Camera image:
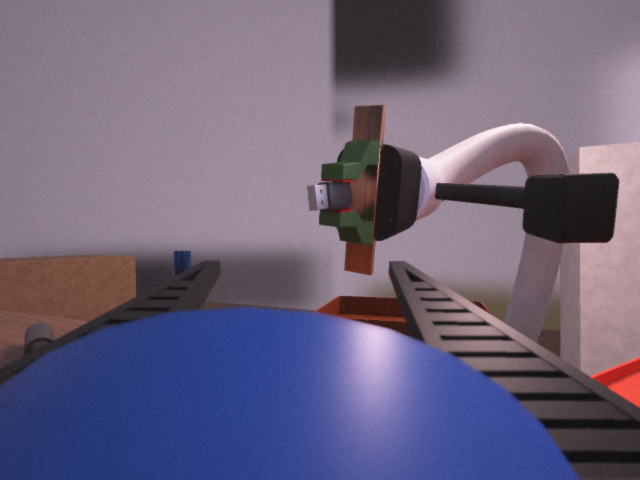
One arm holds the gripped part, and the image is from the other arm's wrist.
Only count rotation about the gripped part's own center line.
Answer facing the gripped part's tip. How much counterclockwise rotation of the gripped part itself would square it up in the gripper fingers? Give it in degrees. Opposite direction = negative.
-10
